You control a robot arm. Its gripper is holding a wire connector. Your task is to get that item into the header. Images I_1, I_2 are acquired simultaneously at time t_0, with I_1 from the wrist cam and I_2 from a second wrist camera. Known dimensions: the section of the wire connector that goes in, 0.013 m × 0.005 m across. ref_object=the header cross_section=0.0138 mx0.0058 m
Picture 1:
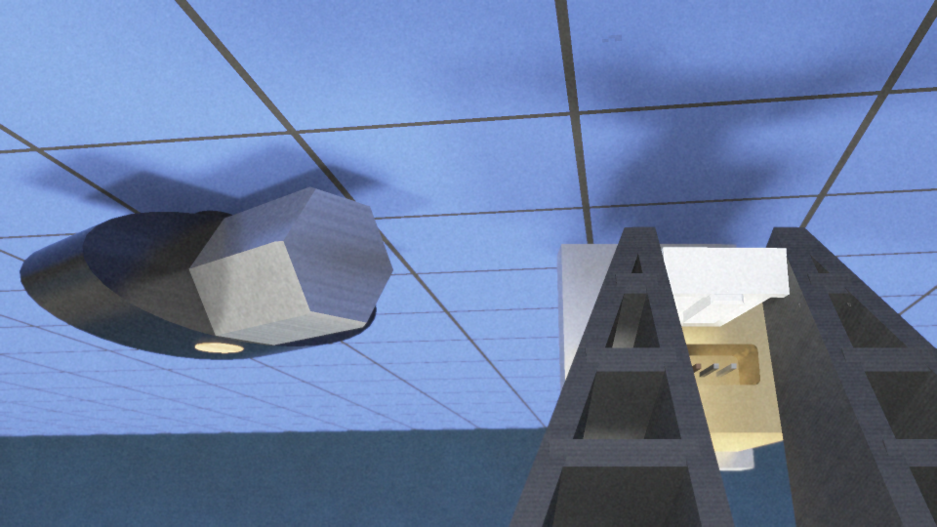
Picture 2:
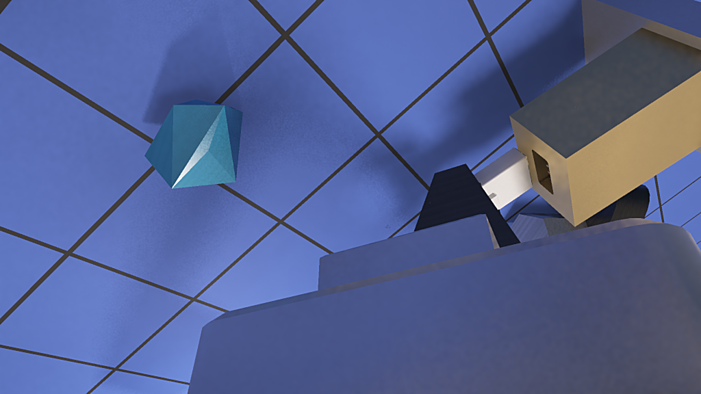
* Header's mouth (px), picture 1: [710, 364]
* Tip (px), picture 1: [675, 309]
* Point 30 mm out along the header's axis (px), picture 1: [782, 319]
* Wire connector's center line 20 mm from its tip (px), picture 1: [715, 278]
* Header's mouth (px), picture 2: [542, 172]
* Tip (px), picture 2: [524, 167]
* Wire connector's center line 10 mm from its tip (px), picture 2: [492, 188]
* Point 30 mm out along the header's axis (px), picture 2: [439, 240]
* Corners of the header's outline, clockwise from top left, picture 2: [531, 148], [547, 161], [553, 195], [538, 182]
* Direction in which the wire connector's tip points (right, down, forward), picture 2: [0.82, -0.57, -0.03]
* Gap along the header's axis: 0.3 mm
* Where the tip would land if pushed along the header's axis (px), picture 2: [525, 166]
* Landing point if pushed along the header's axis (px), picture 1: [675, 309]
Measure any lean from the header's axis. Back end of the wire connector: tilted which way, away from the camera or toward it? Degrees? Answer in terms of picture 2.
Toward the camera, 2°
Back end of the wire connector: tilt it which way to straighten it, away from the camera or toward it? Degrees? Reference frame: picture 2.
Away from the camera, 2°
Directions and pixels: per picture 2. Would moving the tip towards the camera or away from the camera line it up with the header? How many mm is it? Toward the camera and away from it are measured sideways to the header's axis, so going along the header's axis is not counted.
Towards, 8.2 mm
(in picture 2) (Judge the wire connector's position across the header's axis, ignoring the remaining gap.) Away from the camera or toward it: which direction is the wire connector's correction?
Toward the camera.
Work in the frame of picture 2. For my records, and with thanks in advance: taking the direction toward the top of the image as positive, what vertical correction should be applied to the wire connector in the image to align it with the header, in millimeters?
-3.8 mm
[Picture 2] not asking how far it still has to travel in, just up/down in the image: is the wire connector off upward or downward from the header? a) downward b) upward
b
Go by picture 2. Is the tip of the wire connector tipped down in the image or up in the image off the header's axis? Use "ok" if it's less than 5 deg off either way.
ok
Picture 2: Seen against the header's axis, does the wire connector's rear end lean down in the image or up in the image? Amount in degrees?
Down, 1 deg
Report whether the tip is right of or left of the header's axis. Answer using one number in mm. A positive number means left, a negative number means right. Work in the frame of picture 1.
4.5
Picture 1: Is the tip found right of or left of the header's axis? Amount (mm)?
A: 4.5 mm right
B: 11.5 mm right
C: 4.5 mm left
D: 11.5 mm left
C
